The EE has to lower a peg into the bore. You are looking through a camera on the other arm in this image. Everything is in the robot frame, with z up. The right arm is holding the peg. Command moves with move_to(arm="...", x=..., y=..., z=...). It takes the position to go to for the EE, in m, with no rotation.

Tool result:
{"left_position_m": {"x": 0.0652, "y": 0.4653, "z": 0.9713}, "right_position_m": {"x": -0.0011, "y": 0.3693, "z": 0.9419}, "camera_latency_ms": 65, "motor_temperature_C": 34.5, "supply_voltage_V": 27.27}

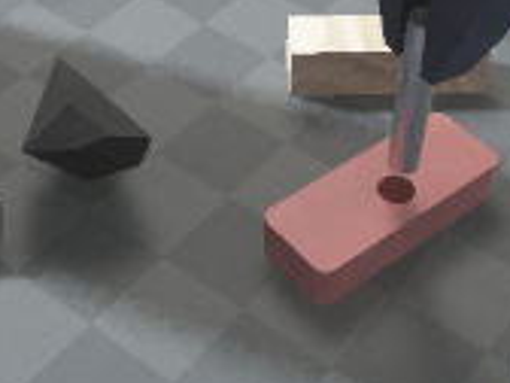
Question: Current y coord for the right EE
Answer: 0.3693

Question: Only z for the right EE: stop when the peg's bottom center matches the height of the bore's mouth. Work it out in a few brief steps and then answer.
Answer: Now at {"x": -0.0011, "y": 0.3693, "z": 0.9419}
Move by {"x": 0.0000, "y": 0.0000, "z": -0.0105}
x: -0.0011 + 0.0000 = -0.0011
y: 0.3693 + 0.0000 = 0.3693
z: 0.9419 - 0.0105 = 0.9314
=> move_to(arm="right", x=-0.0011, y=0.3693, z=0.9314)
